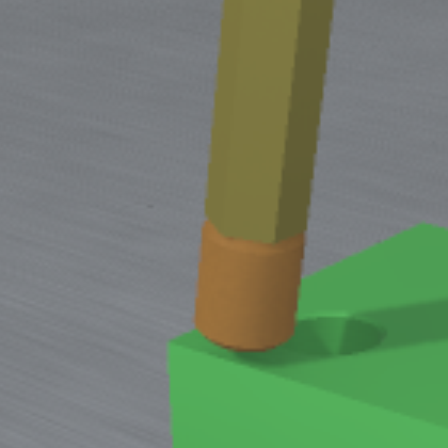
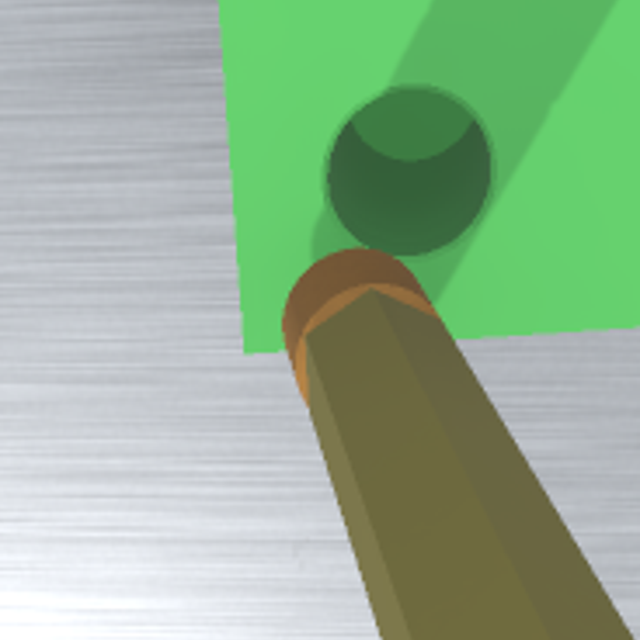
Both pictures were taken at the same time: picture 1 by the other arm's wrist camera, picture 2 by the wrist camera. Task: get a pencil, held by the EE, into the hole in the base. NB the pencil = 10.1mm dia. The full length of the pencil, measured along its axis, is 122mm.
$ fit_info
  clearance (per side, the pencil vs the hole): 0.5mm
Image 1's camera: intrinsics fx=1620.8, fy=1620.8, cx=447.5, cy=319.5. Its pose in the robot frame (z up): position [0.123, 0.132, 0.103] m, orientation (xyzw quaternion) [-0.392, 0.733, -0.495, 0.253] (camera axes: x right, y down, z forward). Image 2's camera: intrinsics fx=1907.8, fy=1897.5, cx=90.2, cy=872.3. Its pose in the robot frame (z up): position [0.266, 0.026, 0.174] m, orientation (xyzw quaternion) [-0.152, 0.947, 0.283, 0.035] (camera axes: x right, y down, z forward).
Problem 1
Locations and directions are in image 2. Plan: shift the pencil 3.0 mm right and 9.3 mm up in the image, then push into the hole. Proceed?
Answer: Not yet. Tilt the pencil's rear end 8° left, pivoting on its leading end. Then make that move, and slide it straight in.
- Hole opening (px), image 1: (329, 333)
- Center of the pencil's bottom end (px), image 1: (243, 333)
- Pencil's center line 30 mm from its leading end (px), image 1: (273, 46)
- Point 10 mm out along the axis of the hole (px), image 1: (328, 242)
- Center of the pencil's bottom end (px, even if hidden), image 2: (352, 318)
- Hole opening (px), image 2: (408, 176)
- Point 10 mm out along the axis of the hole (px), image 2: (406, 209)
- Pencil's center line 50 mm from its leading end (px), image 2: (472, 585)
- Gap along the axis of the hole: 2.0 mm
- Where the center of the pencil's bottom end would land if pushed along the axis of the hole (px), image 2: (354, 310)
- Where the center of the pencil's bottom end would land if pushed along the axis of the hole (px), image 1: (244, 351)
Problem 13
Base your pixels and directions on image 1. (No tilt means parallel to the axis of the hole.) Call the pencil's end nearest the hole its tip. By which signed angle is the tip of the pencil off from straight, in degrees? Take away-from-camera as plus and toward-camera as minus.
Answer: +5°
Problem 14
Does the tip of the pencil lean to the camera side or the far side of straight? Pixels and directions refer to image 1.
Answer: It leans to the far side, by 5°.
